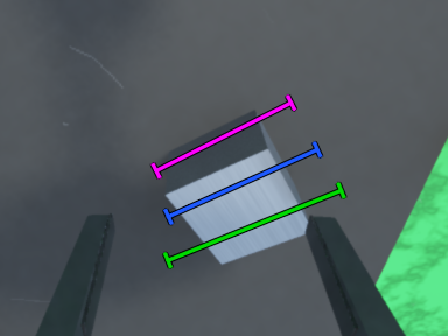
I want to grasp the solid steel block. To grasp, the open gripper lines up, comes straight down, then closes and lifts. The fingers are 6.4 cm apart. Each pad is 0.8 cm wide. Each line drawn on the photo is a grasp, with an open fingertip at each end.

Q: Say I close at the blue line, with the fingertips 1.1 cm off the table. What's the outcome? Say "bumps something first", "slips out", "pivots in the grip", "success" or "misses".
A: success
